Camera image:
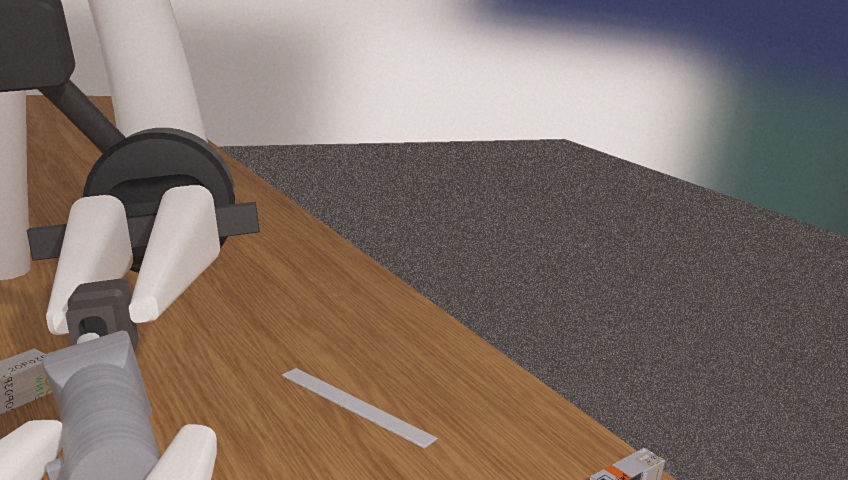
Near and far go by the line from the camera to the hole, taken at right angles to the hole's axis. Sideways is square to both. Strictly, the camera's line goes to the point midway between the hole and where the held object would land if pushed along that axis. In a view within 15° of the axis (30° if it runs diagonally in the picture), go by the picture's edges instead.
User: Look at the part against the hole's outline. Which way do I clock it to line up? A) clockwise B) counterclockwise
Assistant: A

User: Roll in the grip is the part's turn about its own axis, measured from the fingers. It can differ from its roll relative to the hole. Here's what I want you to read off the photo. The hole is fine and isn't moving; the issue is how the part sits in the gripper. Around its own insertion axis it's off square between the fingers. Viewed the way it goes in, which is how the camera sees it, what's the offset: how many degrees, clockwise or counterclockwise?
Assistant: 11 degrees counterclockwise

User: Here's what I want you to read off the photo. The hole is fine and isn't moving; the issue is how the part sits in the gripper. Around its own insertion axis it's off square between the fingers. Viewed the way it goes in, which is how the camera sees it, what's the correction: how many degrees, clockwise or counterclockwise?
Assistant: 11 degrees clockwise

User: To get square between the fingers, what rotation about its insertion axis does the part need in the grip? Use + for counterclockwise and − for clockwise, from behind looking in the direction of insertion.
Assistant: -11°

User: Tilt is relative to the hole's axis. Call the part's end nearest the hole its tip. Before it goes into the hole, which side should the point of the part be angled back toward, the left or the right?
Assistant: It should be angled back toward the right.

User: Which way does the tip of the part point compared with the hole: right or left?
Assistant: Left

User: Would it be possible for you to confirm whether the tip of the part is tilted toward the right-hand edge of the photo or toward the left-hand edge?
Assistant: It is tilted toward the left-hand edge.

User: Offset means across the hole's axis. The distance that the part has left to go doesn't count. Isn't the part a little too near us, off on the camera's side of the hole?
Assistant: Yes

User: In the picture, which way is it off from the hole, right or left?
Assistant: right

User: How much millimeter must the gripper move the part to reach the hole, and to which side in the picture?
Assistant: 1.0 mm to the left

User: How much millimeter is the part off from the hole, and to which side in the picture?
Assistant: 1.0 mm to the right
